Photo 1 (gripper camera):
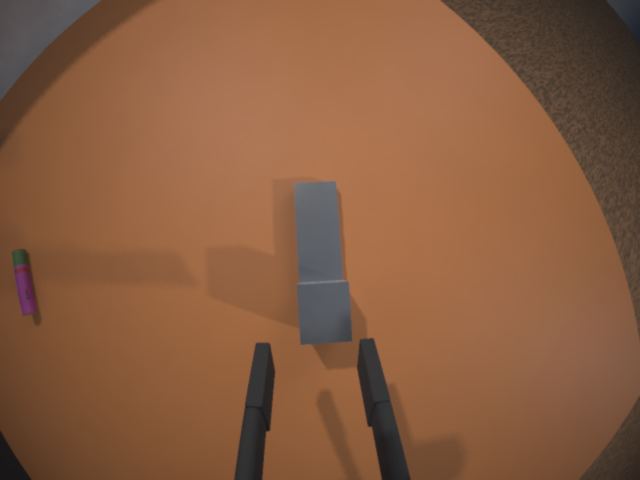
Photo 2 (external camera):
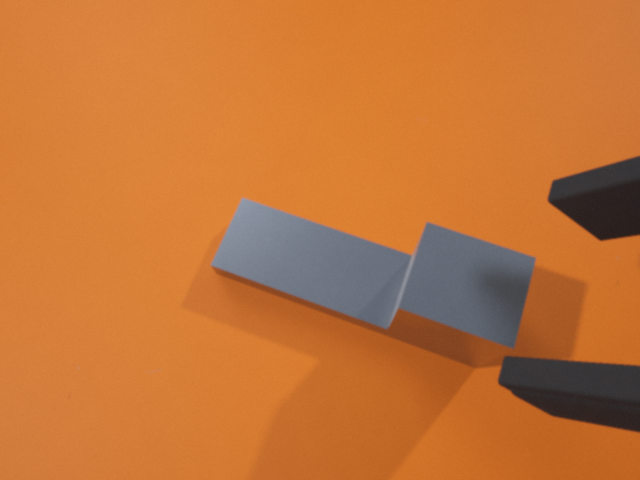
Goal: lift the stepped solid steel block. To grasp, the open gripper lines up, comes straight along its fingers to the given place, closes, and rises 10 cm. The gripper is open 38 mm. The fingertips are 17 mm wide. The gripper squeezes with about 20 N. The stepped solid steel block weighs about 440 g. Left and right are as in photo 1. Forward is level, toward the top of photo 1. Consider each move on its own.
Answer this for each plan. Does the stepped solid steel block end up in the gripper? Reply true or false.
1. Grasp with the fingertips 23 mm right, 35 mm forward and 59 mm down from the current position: false
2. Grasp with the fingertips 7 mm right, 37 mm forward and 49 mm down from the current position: true
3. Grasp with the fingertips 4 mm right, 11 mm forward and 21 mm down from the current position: false
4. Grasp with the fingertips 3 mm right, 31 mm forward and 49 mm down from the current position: true
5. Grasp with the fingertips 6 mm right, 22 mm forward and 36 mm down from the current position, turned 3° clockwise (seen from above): true
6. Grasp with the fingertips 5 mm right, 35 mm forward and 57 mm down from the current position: true
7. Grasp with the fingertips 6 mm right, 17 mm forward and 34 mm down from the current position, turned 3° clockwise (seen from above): true
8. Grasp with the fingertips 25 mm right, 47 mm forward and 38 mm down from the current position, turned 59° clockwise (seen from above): false
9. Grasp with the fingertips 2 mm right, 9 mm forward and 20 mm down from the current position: false
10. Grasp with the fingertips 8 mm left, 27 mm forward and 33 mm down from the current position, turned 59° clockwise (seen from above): false
